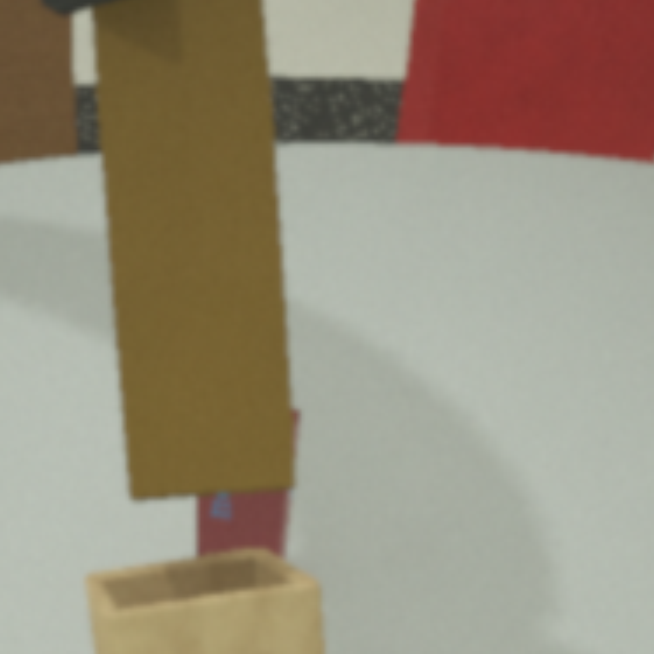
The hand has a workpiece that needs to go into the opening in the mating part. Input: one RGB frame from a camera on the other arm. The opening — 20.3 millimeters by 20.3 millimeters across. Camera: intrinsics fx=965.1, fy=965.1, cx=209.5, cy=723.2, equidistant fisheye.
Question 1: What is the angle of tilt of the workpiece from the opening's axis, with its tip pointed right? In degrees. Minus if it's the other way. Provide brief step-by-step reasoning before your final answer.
Tip at (207, 485)
50 mm back along its center line: (177, 67)
If it were straight, that would be at (163, 70)
The difference has a component of 14.1 px right
At about 8.83 px/mm, that's 14.1 / 8.83 = 1.6 mm
Its back end leans asin(1.6 / 50) = 2° that way, so its tip points left
Answer: -2

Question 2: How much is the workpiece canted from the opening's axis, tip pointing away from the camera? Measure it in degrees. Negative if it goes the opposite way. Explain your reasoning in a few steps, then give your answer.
Tip at (207, 485)
50 mm back along its center line: (177, 67)
If it were straight, that would be at (163, 70)
The difference has a component of 2.3 px towards the camera
At about 2.53 px/mm, that's 2.3 / 2.53 = 0.9 mm
Its back end leans asin(0.9 / 50) = 1° that way, so its tip points away from the camera
Answer: 1

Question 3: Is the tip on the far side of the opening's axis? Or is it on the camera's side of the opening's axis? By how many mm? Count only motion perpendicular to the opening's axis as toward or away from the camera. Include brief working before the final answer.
Tip at (207, 485), opening at (193, 576)
Gap along the axis ≈ 10.8 mm
Pushed straight in, it lands at (216, 574)
Its miss has a component of 0.6 px towards the camera
Scale that way ≈ 1.75 px/mm
Offset = 0.6 / 1.75 = 0.3 mm
Answer: Camera's side, 0.3 mm

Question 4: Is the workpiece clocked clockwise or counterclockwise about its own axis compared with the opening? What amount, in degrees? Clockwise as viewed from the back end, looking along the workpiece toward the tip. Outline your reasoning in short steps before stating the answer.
Across its tip, its midline runs from (134, 491) to (280, 480)
Matched to the opening, that would run from (135, 492) to (277, 478)
So it's rolled about 9° clockwise
Answer: Clockwise, 9 deg

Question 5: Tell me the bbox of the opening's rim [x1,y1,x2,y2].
[100, 551, 300, 607]

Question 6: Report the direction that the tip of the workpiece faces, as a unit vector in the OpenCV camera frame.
[0.07, 0.92, 0.37]

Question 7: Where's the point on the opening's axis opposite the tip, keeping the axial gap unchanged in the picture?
(184, 487)
